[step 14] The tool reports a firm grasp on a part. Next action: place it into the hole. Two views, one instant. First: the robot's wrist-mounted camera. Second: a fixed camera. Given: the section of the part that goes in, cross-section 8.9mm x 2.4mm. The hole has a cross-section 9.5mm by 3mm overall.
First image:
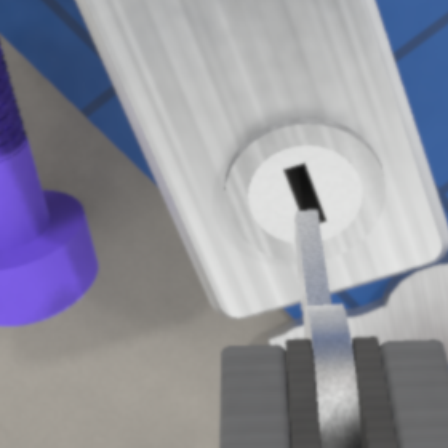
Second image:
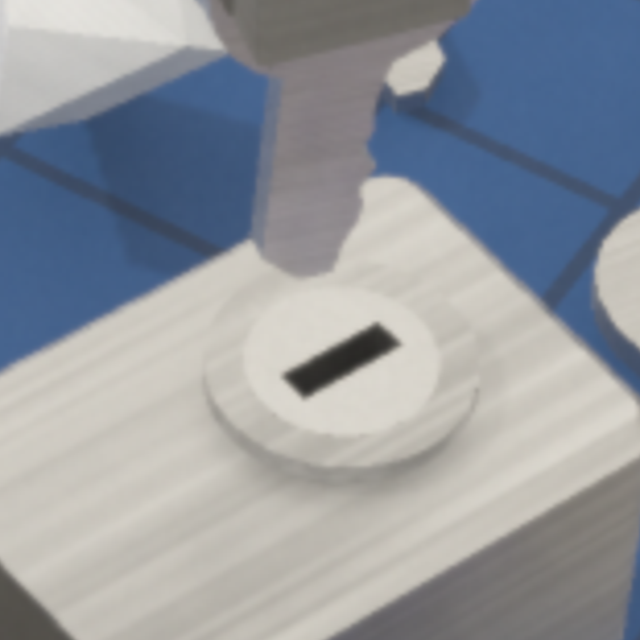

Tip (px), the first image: (305, 227)
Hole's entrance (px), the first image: (305, 195)
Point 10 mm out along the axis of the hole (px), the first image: (310, 238)
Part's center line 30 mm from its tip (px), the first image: (329, 412)
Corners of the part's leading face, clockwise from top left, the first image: (294, 218), (315, 217), (315, 235), (295, 236)
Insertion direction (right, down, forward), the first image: [-0.01, -0.42, 0.91]
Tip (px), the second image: (309, 264)
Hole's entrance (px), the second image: (341, 360)
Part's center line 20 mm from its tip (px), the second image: (334, 68)
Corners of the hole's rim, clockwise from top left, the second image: (279, 375), (378, 321), (403, 345), (304, 400)
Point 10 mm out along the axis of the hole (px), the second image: (349, 271)
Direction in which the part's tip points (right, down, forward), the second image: [-0.11, 0.71, 0.70]
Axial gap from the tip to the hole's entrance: 13 mm
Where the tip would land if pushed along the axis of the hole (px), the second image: (300, 379)
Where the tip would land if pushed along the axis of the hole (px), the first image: (298, 171)

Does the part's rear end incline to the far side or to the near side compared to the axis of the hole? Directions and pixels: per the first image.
Far side

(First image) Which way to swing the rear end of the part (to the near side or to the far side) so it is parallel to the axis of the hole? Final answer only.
Near side

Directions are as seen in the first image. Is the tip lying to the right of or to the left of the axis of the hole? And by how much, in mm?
0 mm

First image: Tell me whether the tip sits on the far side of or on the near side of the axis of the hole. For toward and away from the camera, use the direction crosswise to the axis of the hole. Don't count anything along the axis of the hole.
Near side

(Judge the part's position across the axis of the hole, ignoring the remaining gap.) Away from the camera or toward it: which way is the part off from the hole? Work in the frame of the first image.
toward

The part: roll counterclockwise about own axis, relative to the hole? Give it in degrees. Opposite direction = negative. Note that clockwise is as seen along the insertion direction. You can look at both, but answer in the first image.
-17

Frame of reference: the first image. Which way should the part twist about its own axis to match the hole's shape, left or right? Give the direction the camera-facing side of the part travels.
Left

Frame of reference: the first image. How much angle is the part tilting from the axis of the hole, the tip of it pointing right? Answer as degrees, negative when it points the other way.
0

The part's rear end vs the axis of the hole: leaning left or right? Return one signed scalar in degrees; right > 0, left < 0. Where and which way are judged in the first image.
0

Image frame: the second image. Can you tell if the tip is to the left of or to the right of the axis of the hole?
Left
